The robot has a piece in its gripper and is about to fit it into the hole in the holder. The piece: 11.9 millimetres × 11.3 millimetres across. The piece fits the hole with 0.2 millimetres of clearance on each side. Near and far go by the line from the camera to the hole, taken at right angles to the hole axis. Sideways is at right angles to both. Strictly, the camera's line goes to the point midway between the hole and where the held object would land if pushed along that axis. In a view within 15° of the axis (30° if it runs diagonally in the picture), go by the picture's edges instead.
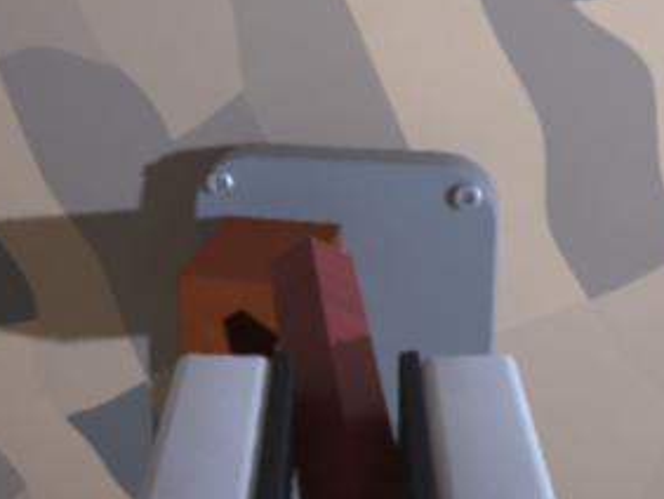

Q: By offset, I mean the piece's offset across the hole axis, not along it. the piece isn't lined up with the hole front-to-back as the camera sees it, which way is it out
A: forward, toward the camera
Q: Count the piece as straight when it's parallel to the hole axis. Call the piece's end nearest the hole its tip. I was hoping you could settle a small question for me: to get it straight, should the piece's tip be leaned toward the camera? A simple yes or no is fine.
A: No
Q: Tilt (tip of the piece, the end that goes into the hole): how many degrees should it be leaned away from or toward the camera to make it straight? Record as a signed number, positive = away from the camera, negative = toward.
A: 4.9°
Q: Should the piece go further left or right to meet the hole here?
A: left
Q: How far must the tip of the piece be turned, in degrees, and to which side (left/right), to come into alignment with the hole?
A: 21.3 degrees, right
